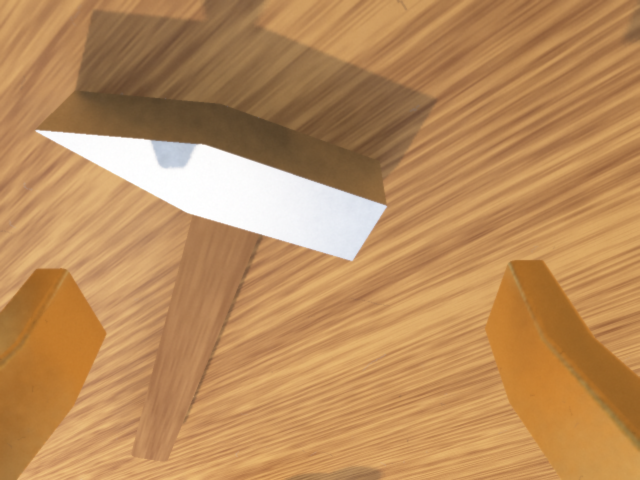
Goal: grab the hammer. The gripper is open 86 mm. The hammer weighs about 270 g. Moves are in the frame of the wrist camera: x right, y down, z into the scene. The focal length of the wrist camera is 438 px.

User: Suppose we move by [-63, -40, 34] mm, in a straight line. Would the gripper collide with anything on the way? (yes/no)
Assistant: yes
